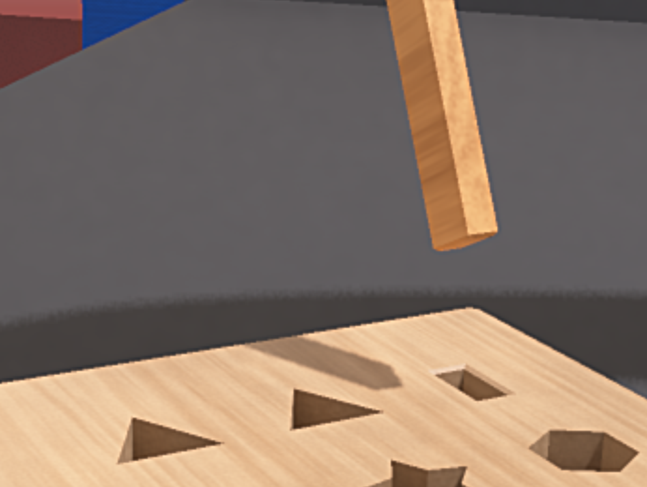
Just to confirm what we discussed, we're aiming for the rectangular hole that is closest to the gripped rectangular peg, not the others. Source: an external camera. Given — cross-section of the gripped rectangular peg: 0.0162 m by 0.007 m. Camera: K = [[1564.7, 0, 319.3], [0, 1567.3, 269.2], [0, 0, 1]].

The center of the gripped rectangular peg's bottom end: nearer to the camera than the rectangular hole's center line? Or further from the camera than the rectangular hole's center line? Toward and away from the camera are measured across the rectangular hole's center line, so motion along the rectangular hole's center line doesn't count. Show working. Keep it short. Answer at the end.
Tip at [465, 243], rectangular hole at [471, 382]
Gap along the axis ≈ 32.9 mm
Pushed straight in, it lands at [456, 388]
Its miss has a component of 7.2 px nearer to the camera
Scale that way ≈ 1.7 px/mm
Offset = 7.2 / 1.7 = 4.2 mm
Answer: nearer

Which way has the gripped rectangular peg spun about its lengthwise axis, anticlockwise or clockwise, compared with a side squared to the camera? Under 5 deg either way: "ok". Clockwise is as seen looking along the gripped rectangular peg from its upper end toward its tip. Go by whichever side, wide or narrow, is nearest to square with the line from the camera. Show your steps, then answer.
Across its tip, its midline runs from [454, 245] to [476, 242]
Square to the camera, that would run from [453, 245] to [478, 241]
So it's rolled about 29° anticlockwise
Answer: anticlockwise

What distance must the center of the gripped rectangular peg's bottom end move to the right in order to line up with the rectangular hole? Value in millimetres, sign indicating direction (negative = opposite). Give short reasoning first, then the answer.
Tip at [465, 243], rectangular hole at [471, 382]
Gap along the axis ≈ 32.9 mm
Pushed straight in, it lands at [456, 388]
Its miss has a component of 14.2 px to the left
Scale that way ≈ 4.58 px/mm
Offset = 14.2 / 4.58 = 3.1 mm
Answer: 3.1

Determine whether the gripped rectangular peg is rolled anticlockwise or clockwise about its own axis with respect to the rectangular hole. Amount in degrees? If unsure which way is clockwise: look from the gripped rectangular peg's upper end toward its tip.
clockwise, 5 deg

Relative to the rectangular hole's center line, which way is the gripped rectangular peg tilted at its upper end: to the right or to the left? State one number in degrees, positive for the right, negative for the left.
-15

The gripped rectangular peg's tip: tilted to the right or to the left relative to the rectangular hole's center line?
right

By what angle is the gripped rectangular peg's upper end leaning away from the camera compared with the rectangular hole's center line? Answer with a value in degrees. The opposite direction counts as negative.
22

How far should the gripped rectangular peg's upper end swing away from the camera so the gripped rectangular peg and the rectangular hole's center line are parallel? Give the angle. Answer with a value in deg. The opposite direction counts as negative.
-22
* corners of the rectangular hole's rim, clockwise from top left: [432, 371], [464, 365], [510, 393], [477, 399]
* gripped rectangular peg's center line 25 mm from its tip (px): [443, 128]
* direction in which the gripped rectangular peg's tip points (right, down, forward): [0.18, 0.98, -0.10]
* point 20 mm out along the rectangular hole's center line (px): [476, 296]
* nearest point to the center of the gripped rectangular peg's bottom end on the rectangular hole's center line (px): [480, 238]
